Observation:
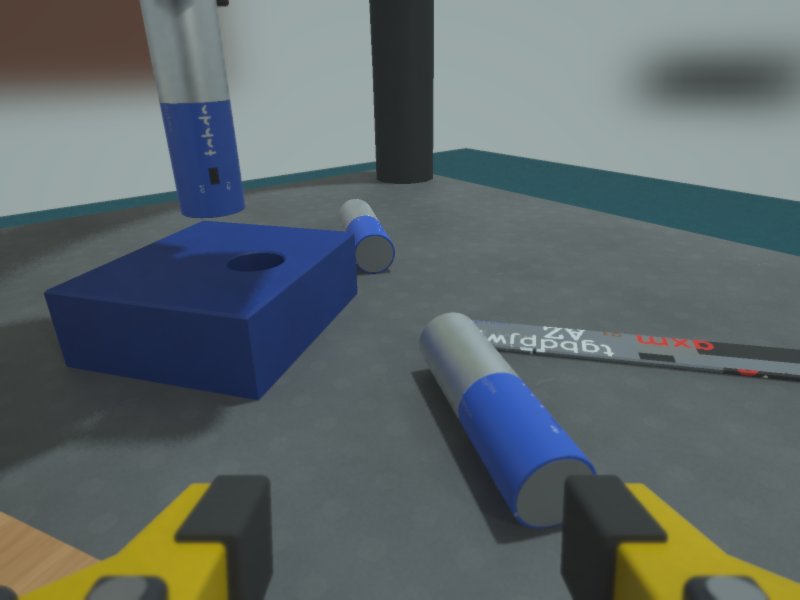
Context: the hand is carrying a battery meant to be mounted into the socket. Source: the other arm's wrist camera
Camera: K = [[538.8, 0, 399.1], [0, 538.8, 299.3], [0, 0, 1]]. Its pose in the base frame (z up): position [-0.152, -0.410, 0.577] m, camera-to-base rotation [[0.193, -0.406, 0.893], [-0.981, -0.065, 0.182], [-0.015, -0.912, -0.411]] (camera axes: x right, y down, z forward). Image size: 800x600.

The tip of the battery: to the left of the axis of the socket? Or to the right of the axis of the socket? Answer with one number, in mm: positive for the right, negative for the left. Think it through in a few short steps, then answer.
Tip at (213, 210), socket at (255, 260)
Gap along the axis ≈ 20.2 mm
Pushed straight in, it lands at (224, 274)
Its miss has a component of 33.2 px to the left
Scale that way ≈ 3.23 px/mm
Offset = 33.2 / 3.23 = 10.3 mm
So: -10.3
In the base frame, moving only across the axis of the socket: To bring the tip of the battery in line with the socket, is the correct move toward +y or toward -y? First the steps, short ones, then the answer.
Move to the right ≈ 10.3 mm, along [0.48, -0.88, 0.00]
Move further from the camera ≈ 9.2 mm, along [0.88, 0.48, 0.00]
y: 10.3 × -0.88 + 9.2 × 0.48 = -4.6 mm
So: -y
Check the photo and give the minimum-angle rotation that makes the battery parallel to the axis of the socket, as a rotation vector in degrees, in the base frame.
[0, 0, 0]
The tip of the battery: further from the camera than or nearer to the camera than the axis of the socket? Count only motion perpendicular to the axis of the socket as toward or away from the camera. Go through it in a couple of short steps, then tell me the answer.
Tip at (213, 210), socket at (255, 260)
Gap along the axis ≈ 20.2 mm
Pushed straight in, it lands at (224, 274)
Its miss has a component of 9.7 px nearer to the camera
Scale that way ≈ 1.05 px/mm
Offset = 9.7 / 1.05 = 9.2 mm
So: Nearer
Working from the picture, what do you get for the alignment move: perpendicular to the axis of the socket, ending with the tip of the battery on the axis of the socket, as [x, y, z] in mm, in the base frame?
[13.0, -4.5, 0.0]
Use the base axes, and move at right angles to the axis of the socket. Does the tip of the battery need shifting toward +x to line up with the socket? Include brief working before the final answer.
Move to the right ≈ 10.3 mm, along [0.48, -0.88, 0.00]
Move further from the camera ≈ 9.2 mm, along [0.88, 0.48, 0.00]
x: 10.3 × 0.48 + 9.2 × 0.88 = 13.0 mm
So: Yes
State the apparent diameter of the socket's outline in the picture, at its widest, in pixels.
58
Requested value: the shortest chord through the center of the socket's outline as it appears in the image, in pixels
19
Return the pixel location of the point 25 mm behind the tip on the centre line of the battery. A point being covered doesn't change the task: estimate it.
(199, 122)
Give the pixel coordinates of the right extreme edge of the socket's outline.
(284, 257)
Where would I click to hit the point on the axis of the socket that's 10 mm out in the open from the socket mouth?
(251, 231)
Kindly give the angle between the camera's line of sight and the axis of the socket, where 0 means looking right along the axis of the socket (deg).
71
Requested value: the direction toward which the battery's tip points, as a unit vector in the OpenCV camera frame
[0.02, 0.91, 0.41]
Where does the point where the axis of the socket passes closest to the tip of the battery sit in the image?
(247, 200)
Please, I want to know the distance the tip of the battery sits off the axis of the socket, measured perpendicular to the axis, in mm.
13.8
